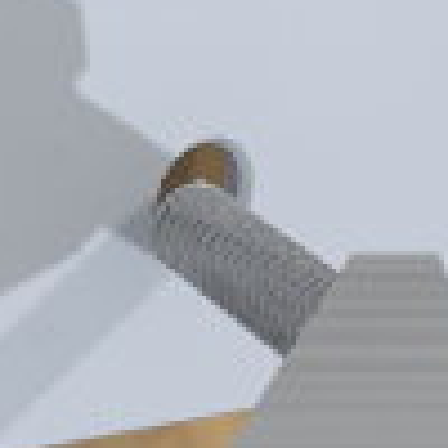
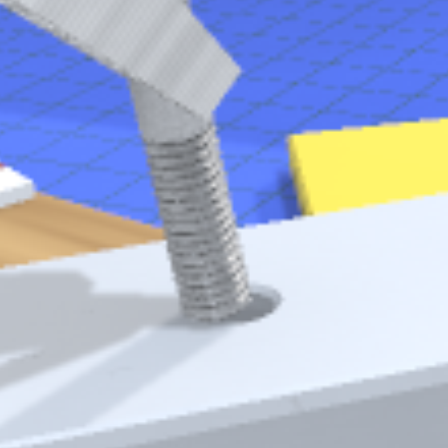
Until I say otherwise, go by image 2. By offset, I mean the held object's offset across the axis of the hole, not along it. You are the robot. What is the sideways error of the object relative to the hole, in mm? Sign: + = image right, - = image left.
-1.5 mm
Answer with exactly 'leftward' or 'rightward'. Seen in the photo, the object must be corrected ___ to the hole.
rightward
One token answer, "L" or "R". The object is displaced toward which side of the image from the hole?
L
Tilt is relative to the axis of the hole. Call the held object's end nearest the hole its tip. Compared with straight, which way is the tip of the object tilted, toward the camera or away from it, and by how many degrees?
Away from the camera, 3°
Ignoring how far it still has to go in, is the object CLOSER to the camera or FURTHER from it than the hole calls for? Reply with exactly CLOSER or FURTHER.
CLOSER
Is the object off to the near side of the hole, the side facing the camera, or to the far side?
near
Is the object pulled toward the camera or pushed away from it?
pulled
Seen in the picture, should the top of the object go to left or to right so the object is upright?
right
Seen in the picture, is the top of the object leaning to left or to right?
left
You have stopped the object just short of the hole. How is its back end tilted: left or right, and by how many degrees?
Left, 6°
